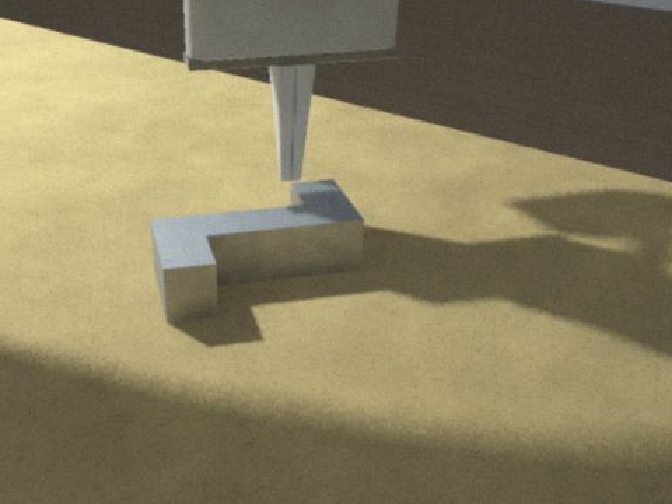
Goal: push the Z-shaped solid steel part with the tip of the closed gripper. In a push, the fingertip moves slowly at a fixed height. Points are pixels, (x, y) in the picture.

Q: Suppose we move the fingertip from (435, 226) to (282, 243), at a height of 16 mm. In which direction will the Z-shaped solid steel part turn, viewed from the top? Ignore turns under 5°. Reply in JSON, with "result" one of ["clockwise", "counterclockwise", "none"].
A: {"result": "none"}
